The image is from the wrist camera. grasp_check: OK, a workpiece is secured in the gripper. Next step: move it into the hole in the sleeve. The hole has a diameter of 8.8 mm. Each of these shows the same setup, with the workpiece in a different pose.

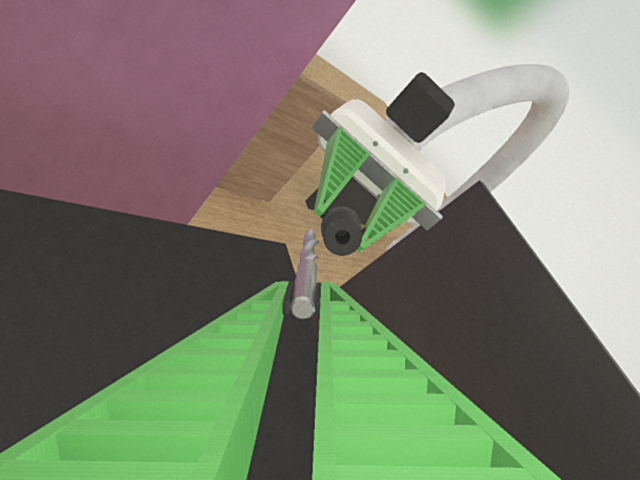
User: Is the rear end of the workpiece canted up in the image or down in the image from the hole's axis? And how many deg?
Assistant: 3.5 degrees down

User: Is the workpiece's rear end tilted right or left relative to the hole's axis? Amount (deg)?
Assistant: 0.0 degrees
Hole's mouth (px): [342, 237]
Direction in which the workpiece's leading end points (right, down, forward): [0.02, -0.31, 0.95]

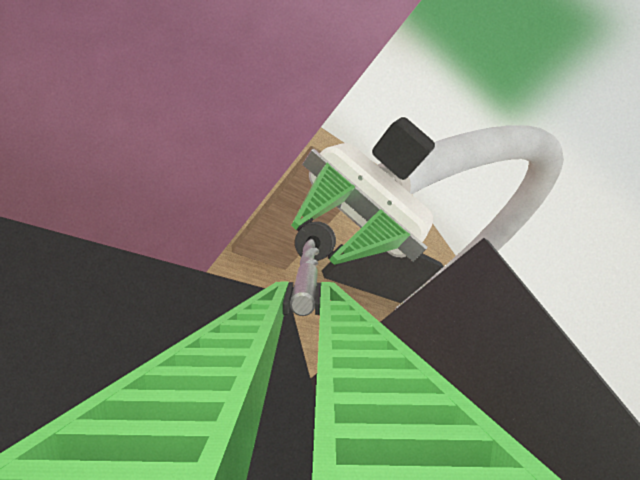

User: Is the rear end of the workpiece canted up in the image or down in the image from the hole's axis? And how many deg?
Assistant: 10.0 degrees down

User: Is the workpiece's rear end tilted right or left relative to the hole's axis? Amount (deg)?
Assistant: 3.3 degrees right
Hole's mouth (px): [313, 242]
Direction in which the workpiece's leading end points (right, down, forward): [0.02, -0.22, 0.98]

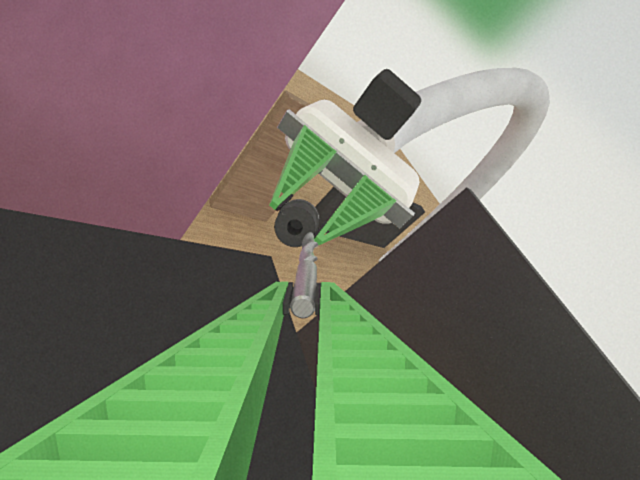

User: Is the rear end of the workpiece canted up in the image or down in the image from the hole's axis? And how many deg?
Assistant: 5.3 degrees down

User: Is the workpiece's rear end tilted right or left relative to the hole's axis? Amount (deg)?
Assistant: 0.4 degrees right
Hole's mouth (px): [294, 227]
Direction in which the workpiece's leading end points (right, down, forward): [0.01, -0.28, 0.96]

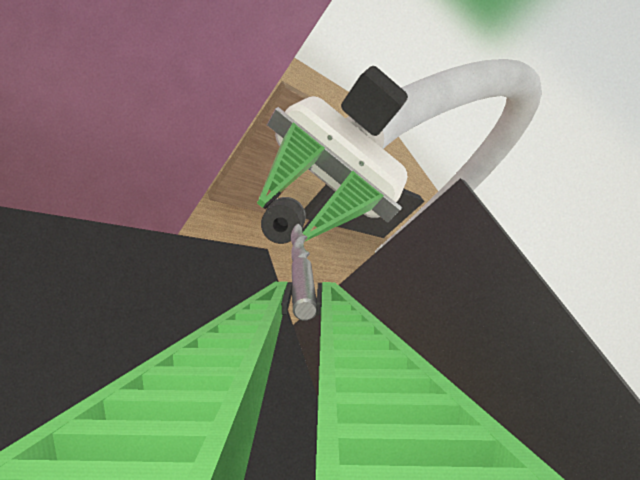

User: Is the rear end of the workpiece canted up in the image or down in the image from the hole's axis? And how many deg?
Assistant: 7.7 degrees down

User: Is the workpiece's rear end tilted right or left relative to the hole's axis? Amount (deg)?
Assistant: 5.6 degrees right
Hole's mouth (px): [280, 224]
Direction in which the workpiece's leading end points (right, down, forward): [-0.08, -0.35, 0.93]
